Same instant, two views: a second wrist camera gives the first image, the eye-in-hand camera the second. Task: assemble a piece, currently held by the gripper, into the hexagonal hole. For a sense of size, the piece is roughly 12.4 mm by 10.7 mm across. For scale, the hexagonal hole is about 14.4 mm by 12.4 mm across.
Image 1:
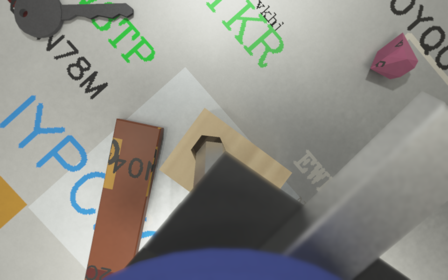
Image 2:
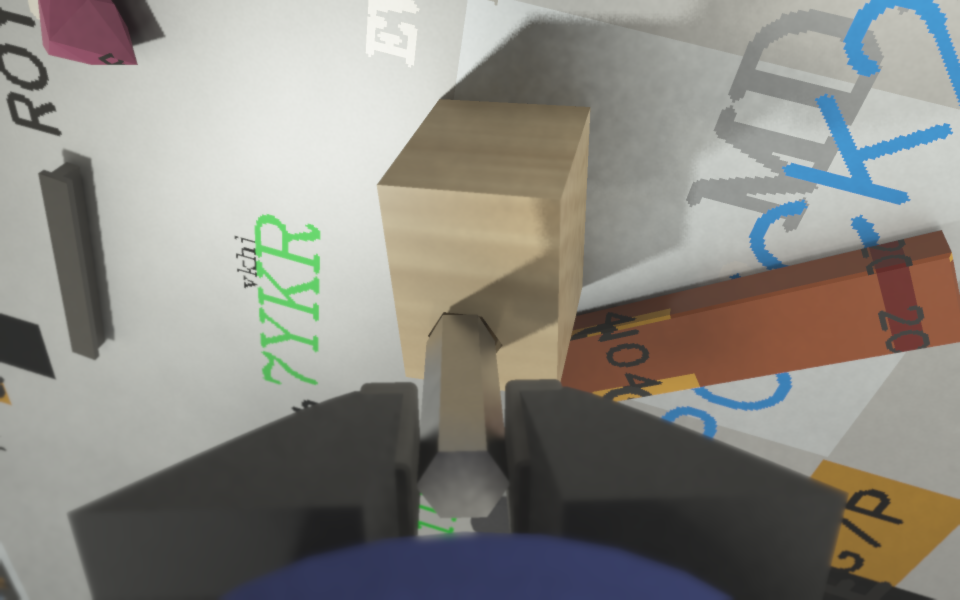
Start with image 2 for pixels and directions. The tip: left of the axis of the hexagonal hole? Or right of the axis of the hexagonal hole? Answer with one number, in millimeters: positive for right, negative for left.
-0.6
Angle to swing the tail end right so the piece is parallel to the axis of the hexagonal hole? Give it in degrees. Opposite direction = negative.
-11
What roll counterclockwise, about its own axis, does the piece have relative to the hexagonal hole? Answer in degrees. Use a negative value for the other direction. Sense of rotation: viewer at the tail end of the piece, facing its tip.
-1
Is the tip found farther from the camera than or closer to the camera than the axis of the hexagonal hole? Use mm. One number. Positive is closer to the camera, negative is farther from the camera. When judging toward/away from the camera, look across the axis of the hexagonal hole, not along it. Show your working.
Tip at (460, 341), hexagonal hole at (464, 340)
Gap along the axis ≈ 2.3 mm
Pushed straight in, it lands at (463, 333)
Its miss has a component of 6.0 px closer to the camera
Scale that way ≈ 3.94 px/mm
Offset = 6.0 / 3.94 = 1.5 mm
Answer: 1.5
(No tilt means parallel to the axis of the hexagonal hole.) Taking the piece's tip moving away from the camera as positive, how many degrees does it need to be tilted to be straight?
-19°
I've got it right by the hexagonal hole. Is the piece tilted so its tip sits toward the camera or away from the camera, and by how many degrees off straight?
Tip away from the camera, 19°
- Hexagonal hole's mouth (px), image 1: (208, 151)
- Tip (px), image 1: (212, 154)
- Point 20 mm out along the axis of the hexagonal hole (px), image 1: (207, 156)
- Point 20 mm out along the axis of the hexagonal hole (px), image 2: (433, 418)
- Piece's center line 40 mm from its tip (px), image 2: (463, 481)
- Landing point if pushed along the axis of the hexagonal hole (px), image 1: (212, 154)
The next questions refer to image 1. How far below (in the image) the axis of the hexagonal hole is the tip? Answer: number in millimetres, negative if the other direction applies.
0.9
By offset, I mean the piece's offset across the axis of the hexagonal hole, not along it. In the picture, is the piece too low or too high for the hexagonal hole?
It's too low in the picture.
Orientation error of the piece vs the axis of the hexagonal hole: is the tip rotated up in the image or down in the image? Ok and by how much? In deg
Up, 21 degrees
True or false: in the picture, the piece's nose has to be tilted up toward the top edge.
False
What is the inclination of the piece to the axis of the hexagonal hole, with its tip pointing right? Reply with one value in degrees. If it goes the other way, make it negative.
-1
